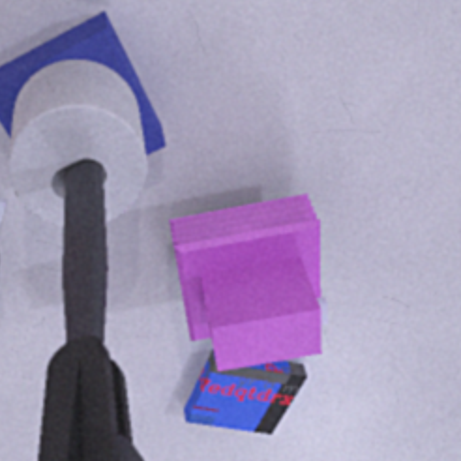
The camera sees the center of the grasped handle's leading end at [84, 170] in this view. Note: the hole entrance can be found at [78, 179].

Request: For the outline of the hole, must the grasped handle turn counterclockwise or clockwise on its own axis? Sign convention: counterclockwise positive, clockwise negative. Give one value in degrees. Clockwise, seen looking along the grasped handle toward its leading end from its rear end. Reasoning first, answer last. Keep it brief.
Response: Across its leading end, its midline runs from [73, 174] to [94, 165]
Matched to the hole, that would run from [73, 175] to [94, 165]
So it's rolled about 2° clockwise
=> 2

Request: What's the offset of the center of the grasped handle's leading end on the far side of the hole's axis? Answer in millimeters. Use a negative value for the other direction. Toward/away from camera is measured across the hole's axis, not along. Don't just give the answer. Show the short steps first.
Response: Leading end at [84, 170], hole at [78, 179]
Gap along the axis ≈ 0.8 mm
Pushed straight in, it lands at [84, 169]
Its miss has a component of 10.6 px toward the camera
Scale that way ≈ 2.59 px/mm
Offset = 10.6 / 2.59 = 4.1 mm
=> -4.1

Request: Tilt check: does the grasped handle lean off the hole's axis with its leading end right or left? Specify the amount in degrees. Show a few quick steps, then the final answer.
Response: Leading end at [84, 170]
50 mm back along its center line: [84, 255]
If it were straight, that would be at [87, 259]
The difference has a component of 2.3 px left
At about 3.5 px/mm, that's 2.3 / 3.5 = 0.7 mm
Its rear end leans asin(0.7 / 50) = 1° that way, so its leading end points right
=> Right, 1 degree

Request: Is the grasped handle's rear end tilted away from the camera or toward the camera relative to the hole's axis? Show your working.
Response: If it were straight, the grasped handle would be seen about 30° from end-on
It's seen about 28° from end-on
Its rear end leans 30 - 28 = 2° toward the camera, so its leading end points away from the camera
=> Toward

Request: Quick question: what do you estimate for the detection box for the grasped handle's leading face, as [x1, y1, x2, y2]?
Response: [72, 162, 95, 178]

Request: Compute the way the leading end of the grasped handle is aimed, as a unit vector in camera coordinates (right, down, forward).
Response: [-0.02, -0.64, 0.77]

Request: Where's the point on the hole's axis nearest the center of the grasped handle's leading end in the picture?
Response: [78, 181]
